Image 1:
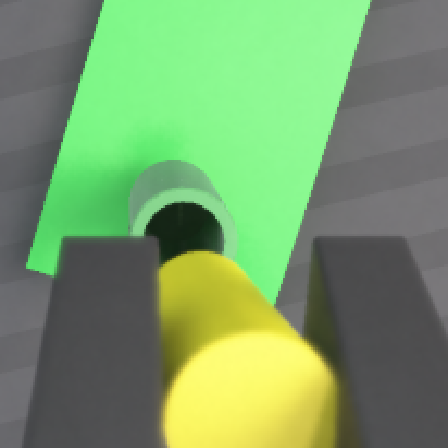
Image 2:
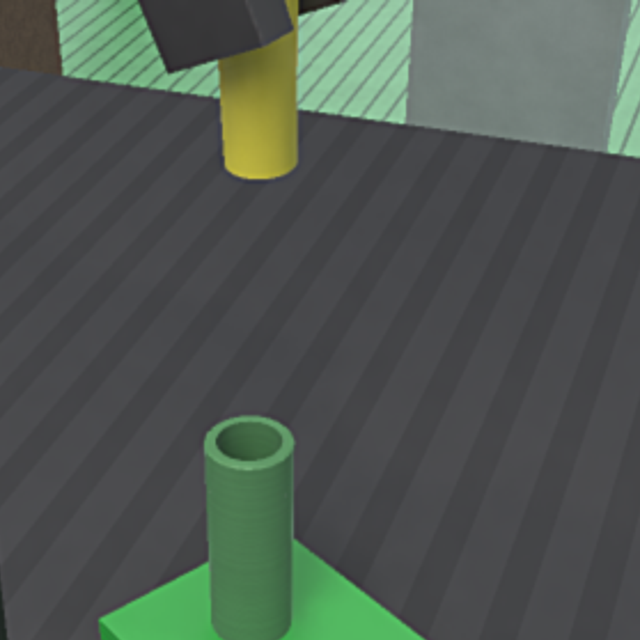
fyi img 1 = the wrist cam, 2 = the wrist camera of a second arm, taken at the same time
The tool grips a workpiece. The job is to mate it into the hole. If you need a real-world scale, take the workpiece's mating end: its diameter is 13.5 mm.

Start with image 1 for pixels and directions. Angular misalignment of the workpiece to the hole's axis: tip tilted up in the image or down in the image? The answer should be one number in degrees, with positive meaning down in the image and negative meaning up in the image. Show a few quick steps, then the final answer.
Tip at (199, 305)
30 mm back along its center line: (233, 376)
If it were straight, that would be at (218, 377)
The difference has a component of 1.1 px up in the image
At about 10.63 px/mm, that's 1.1 / 10.63 = 0.1 mm
Its rear end leans asin(0.1 / 30) = 0° that way
Answer: 0

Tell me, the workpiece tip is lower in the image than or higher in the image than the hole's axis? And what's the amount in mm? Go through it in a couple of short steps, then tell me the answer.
Tip at (199, 305), hole at (183, 242)
Gap along the axis ≈ 61.4 mm
Pushed straight in, it lands at (179, 226)
Its miss has a component of 16.3 px up in the image
Scale that way ≈ 5.91 px/mm
Offset = 16.3 / 5.91 = 2.8 mm
Answer: higher, 2.8 mm

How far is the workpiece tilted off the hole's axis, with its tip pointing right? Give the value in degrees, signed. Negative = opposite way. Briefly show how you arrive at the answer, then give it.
Tip at (199, 305)
30 mm back along its center line: (233, 376)
If it were straight, that would be at (218, 377)
The difference has a component of 14.8 px right
At about 10.96 px/mm, that's 14.8 / 10.96 = 1.4 mm
Its rear end leans asin(1.4 / 30) = 3° that way, so its tip points left
Answer: -3
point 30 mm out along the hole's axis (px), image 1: (192, 277)
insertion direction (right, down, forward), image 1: [0.00, -0.18, 0.98]
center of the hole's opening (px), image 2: (249, 440)
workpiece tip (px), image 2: (260, 161)
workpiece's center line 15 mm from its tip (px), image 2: (258, 79)
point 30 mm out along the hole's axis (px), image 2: (247, 314)
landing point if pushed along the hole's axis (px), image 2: (262, 443)

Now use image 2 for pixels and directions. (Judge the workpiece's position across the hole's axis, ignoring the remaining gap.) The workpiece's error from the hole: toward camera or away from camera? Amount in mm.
Toward camera, 0.9 mm.
